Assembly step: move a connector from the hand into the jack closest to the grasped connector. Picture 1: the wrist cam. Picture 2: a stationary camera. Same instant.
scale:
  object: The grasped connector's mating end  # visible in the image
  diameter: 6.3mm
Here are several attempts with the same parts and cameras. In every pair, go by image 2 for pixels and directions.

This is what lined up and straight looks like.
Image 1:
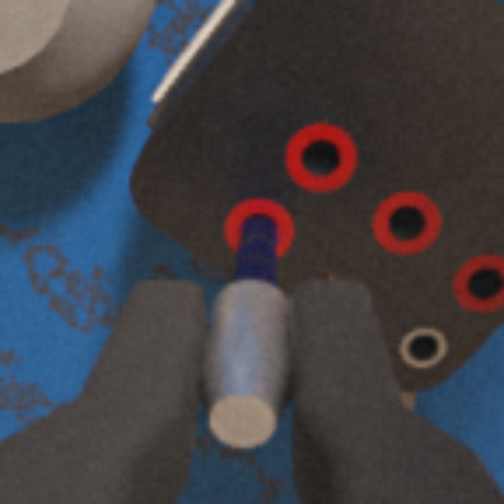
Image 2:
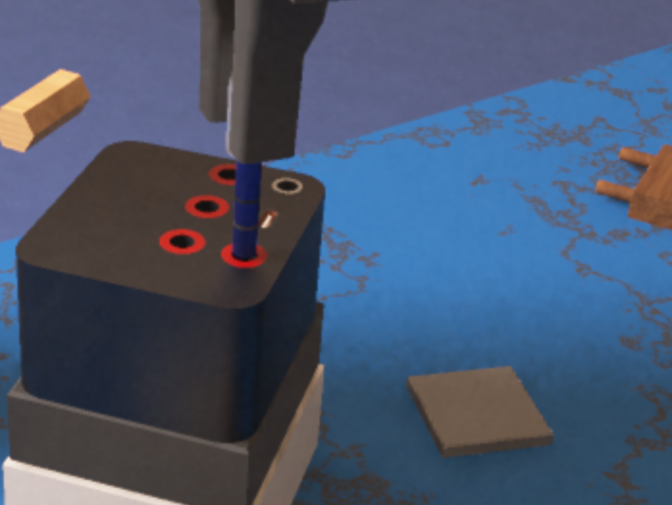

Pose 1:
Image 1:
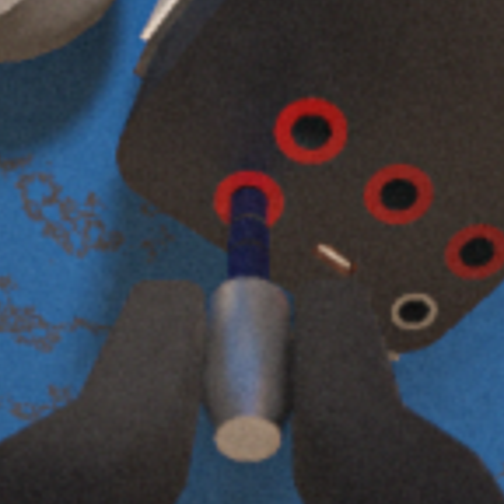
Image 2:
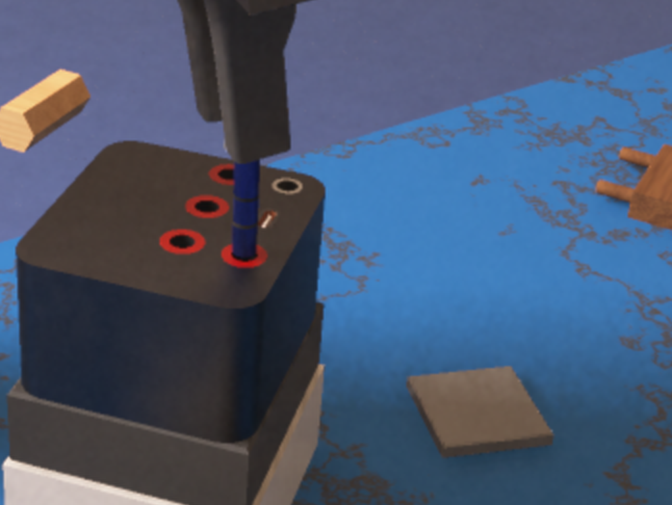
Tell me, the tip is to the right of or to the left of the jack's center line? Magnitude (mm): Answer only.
0.1 mm left

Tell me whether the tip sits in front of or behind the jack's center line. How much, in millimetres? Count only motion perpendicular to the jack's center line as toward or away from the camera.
0.0 mm

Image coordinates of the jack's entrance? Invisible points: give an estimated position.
(244, 254)

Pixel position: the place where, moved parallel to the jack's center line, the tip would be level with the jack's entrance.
(244, 254)

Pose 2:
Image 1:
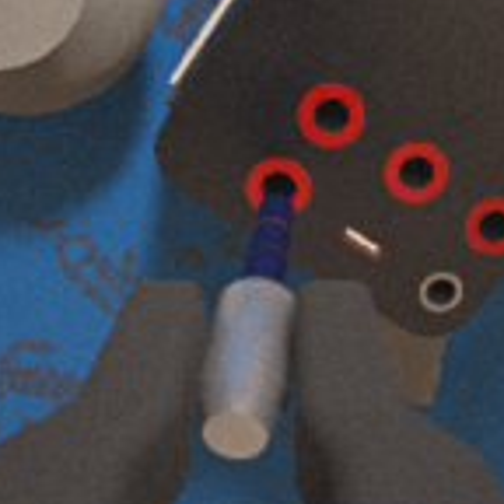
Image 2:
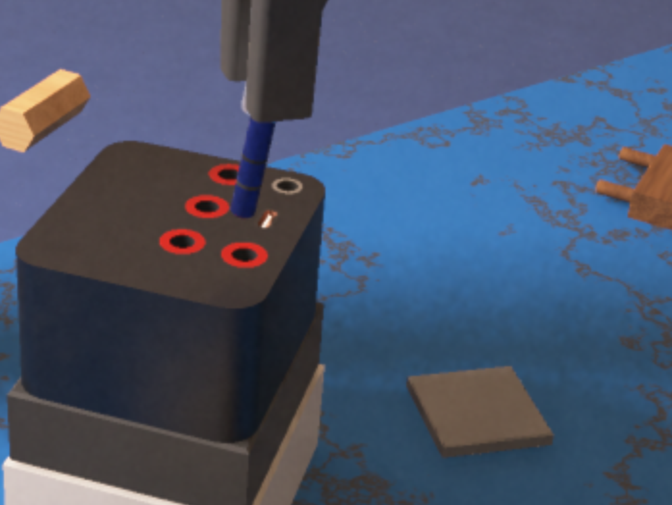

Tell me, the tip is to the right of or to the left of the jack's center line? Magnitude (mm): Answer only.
1.1 mm left

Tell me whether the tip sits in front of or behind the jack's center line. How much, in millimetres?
0.4 mm in front

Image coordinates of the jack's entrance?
(244, 254)

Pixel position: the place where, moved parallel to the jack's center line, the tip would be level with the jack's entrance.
(240, 255)

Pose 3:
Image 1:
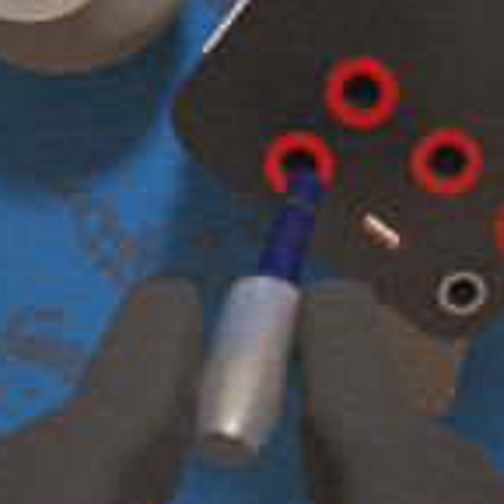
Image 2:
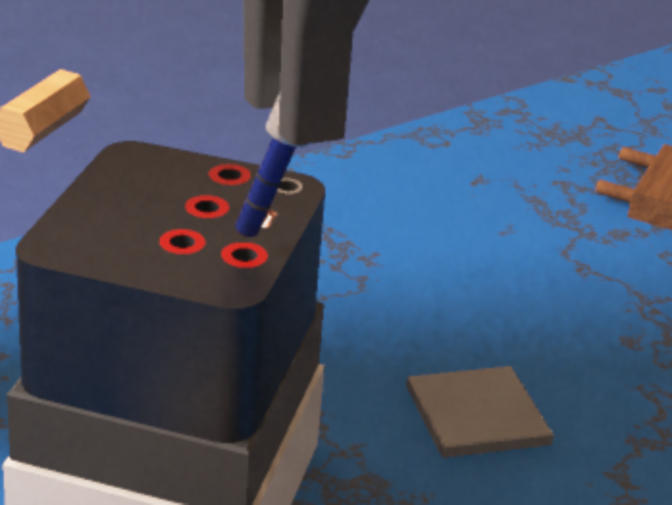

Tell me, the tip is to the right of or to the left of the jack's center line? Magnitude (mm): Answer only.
0.0 mm

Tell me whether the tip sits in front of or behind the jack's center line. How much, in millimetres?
1.9 mm behind

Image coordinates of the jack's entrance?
(244, 254)

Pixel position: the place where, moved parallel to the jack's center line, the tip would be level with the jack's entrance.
(244, 250)

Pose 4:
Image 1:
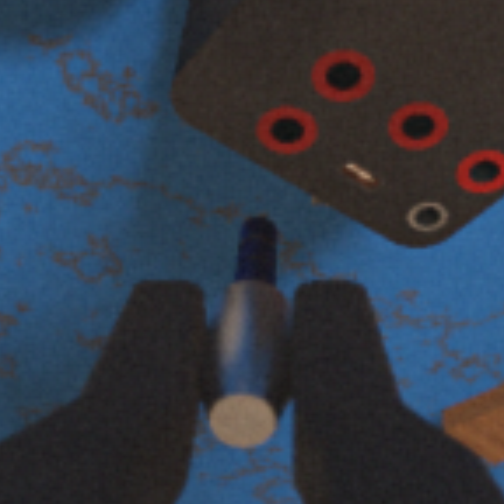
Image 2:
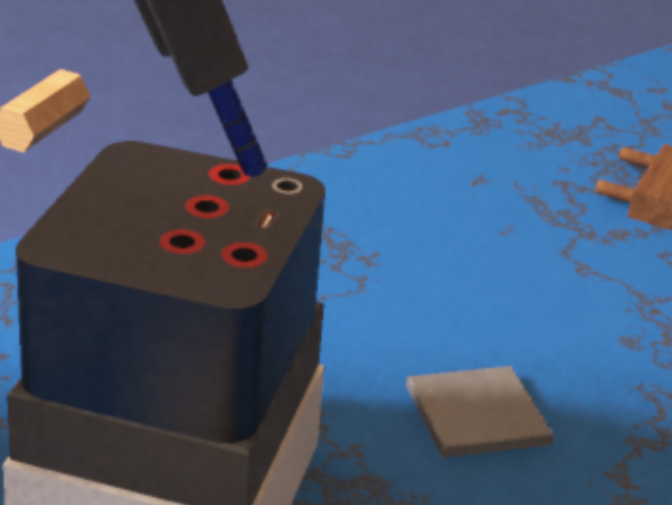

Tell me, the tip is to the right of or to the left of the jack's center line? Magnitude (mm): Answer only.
1.8 mm right

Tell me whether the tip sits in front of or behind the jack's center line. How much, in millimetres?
3.9 mm in front

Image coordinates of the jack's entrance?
(244, 254)

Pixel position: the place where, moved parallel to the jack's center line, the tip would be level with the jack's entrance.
(251, 263)
